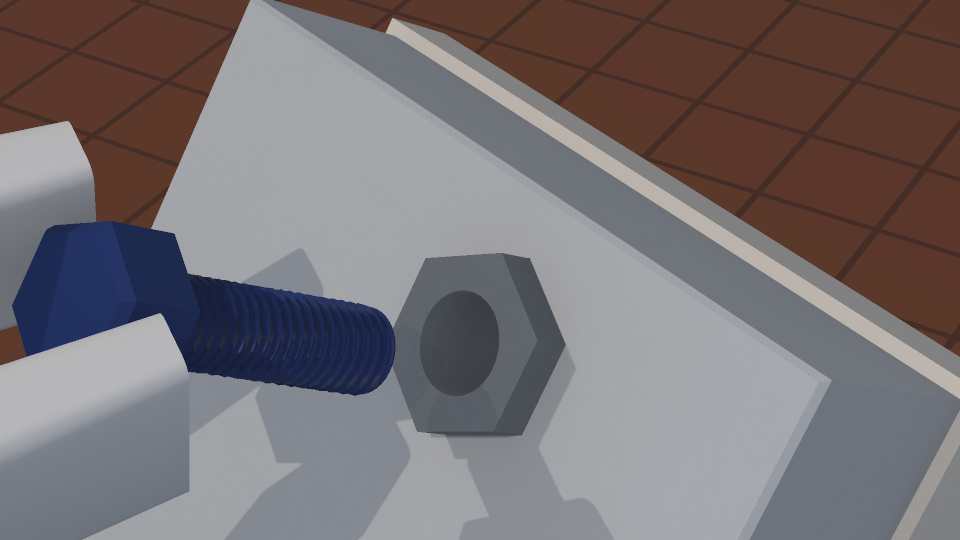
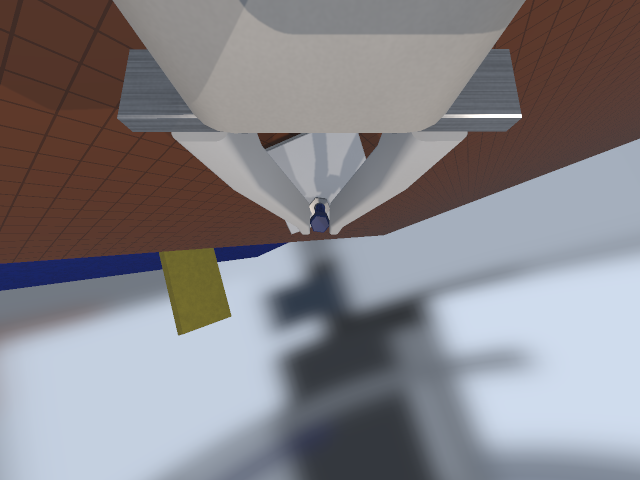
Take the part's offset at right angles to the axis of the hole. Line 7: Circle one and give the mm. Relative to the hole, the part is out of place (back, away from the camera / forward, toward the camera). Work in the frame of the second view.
Forward, toward the camera, 3.0 mm

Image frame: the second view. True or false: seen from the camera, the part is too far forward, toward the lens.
True

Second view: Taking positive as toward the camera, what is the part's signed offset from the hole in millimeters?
+3.0 mm
